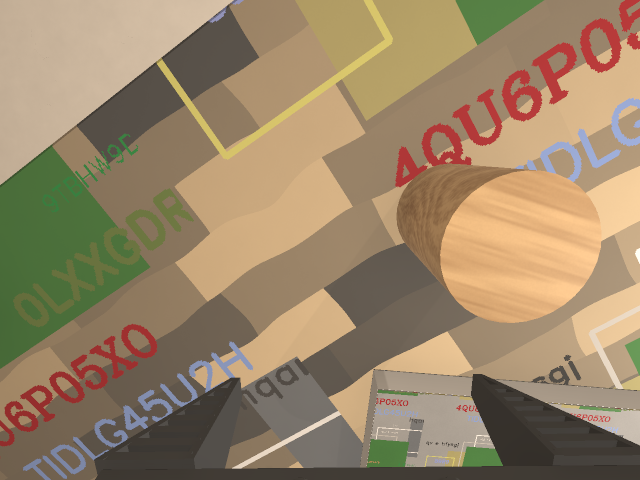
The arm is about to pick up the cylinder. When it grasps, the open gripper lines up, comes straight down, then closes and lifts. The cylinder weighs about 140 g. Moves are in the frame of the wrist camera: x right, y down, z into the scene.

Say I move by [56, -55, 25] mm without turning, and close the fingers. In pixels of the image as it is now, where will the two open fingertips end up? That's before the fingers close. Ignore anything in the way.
[379, 240] and [573, 236]

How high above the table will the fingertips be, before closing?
59 mm

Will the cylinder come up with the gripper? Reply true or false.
true

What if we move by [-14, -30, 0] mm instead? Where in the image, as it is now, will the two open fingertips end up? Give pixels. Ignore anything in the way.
[204, 306] and [434, 302]

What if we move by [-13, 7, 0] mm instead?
[205, 405] and [435, 403]

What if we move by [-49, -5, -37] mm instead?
[28, 428] and [349, 425]

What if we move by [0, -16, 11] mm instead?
[247, 337] and [459, 333]
